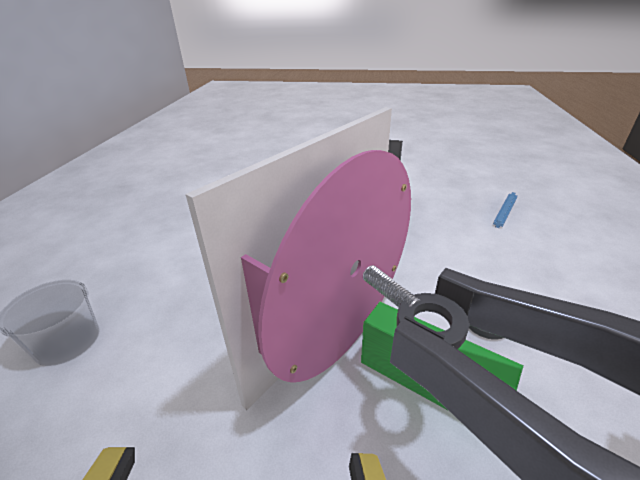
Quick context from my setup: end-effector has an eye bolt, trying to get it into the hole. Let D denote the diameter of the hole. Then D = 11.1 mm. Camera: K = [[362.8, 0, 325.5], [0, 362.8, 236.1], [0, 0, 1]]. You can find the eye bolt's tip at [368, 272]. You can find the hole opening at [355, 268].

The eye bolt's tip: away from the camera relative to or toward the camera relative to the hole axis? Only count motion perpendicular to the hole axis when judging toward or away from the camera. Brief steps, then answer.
Tip at [368, 272], hole at [355, 268]
Gap along the axis ≈ 12.1 mm
Pushed straight in, it lands at [350, 264]
Its miss has a component of 6.5 px toward the camera
Scale that way ≈ 0.75 px/mm
Offset = 6.5 / 0.75 = 8.7 mm
Final answer: Toward
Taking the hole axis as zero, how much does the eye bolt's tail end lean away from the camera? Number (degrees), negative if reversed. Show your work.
If it were straight, the eye bolt would be seen about 67° from end-on
It's seen about 57° from end-on
Its tail end leans 67 - 57 = 10° toward the camera, so its tip points away from the camera
Final answer: -10
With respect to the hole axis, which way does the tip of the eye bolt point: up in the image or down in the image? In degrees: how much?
Up, 10 deg
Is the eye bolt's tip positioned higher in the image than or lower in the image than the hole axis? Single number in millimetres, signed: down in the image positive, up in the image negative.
-1.1
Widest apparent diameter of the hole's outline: 19 px
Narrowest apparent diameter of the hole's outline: 8 px
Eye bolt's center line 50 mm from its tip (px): [442, 329]
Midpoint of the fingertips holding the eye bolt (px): [419, 312]
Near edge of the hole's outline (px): [352, 266]
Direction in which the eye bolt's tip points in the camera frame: [-0.60, -0.45, 0.66]
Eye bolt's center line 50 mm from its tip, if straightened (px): [457, 314]
